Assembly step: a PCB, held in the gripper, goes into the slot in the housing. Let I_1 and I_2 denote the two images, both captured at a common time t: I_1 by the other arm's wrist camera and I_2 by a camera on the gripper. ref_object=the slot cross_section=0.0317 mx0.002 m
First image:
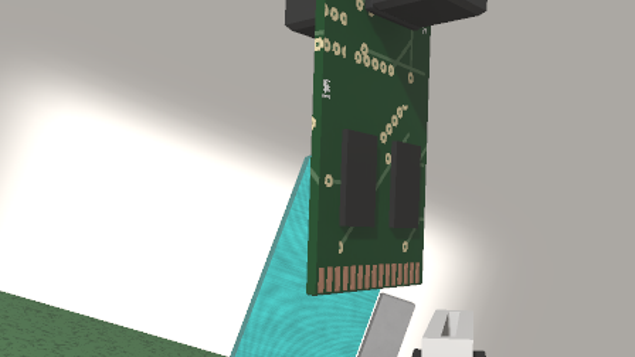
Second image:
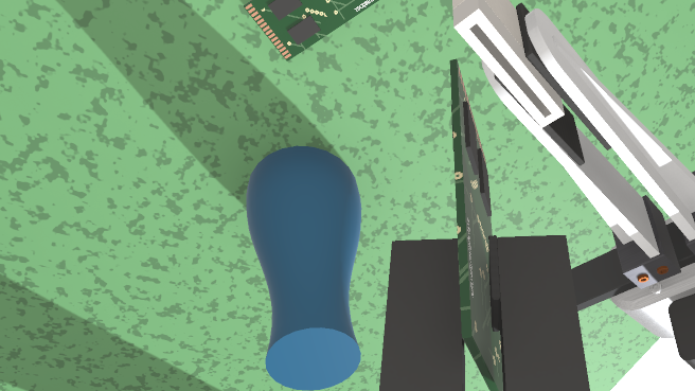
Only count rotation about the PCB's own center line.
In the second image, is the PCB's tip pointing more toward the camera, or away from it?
away

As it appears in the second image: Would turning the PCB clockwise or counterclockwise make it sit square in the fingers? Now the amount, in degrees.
11° clockwise
